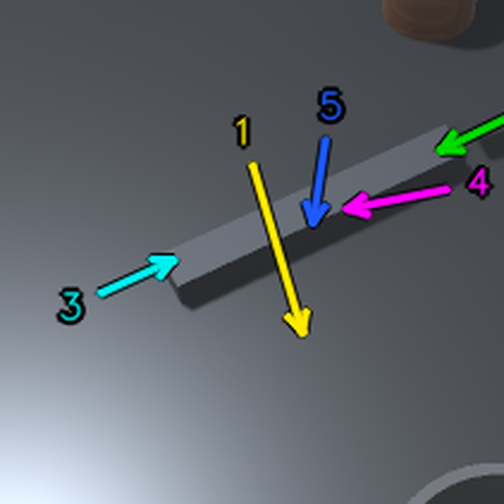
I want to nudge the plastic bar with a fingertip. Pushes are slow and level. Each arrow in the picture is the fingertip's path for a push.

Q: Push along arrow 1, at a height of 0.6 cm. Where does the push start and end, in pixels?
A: From (252, 165) to (302, 332)

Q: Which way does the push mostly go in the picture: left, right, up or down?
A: down

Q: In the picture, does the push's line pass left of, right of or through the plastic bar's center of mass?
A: Left of it

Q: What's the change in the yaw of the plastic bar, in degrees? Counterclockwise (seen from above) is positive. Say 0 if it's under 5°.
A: 43
